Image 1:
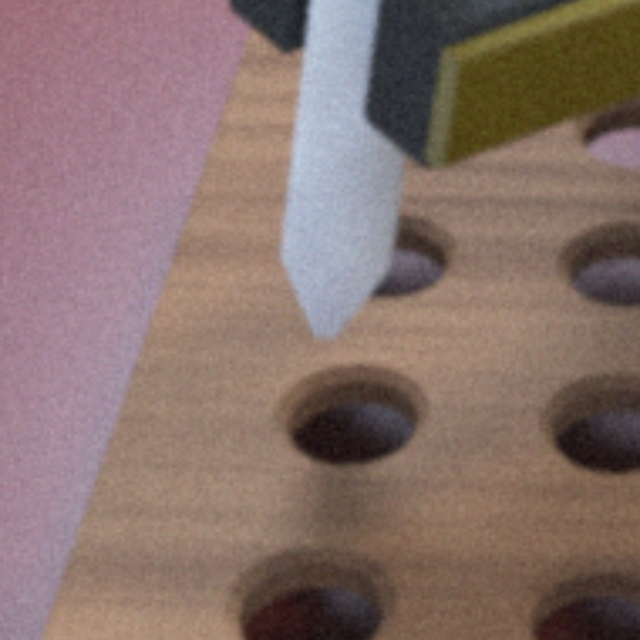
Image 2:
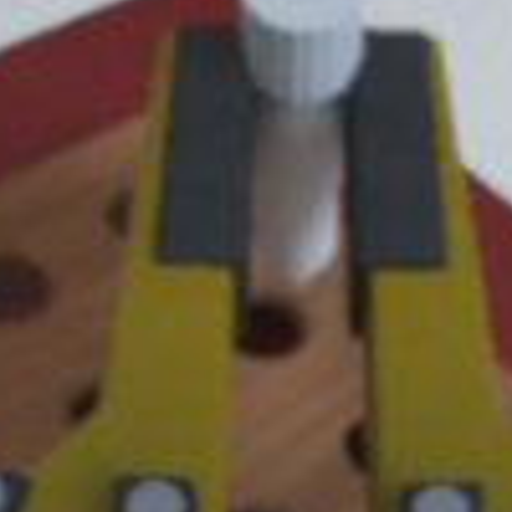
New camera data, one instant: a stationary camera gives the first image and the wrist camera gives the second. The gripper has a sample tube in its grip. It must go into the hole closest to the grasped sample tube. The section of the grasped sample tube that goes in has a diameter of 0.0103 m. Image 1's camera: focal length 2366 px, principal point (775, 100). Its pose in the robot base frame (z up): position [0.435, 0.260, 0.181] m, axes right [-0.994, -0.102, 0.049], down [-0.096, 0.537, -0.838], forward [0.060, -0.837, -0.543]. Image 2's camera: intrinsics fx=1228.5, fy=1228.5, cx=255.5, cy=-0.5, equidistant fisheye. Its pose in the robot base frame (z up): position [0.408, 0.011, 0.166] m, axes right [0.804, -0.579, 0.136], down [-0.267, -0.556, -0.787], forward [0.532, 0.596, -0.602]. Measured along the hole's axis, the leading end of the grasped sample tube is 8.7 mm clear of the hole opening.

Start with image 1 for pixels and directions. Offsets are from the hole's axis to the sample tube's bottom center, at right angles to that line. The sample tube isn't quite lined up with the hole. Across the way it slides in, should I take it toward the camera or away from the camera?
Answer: toward

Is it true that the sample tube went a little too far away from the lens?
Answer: Yes

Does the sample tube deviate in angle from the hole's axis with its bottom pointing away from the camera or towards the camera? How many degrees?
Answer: away, 3 degrees

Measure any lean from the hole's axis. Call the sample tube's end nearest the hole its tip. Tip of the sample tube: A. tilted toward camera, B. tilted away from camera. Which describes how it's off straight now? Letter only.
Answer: B

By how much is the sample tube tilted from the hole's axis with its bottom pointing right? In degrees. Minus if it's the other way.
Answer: -9

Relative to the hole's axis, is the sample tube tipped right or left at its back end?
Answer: right

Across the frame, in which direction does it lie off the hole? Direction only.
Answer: left
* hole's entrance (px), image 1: (352, 413)
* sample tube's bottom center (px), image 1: (326, 329)
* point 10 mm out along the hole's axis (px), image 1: (347, 333)
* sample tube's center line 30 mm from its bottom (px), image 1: (360, 78)
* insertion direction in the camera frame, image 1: [-0.05, 0.84, 0.54]
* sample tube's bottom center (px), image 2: (294, 282)
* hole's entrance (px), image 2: (262, 319)
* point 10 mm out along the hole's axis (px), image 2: (272, 274)
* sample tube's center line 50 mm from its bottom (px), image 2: (303, 16)
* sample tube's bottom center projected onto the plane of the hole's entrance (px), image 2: (284, 320)
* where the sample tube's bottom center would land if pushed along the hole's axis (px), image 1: (330, 399)
